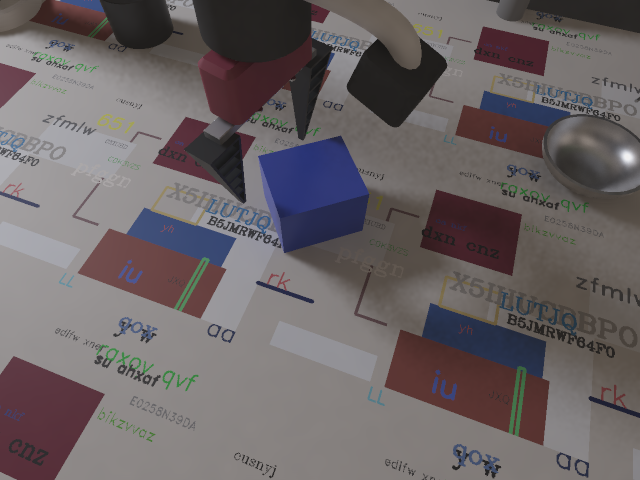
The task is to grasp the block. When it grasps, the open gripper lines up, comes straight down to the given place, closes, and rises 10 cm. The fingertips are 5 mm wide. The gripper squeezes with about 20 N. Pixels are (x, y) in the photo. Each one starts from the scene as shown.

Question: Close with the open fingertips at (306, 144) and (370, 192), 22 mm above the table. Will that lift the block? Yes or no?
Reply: No

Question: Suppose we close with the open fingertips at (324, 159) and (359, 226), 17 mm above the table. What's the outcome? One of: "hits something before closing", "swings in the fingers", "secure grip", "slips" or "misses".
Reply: secure grip

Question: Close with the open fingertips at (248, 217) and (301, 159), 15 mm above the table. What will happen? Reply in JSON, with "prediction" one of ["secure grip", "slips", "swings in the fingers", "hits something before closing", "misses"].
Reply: {"prediction": "slips"}

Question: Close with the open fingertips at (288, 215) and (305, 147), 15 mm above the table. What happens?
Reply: A finger hits the block on the way in.

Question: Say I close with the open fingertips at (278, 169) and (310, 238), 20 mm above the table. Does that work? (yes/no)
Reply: yes
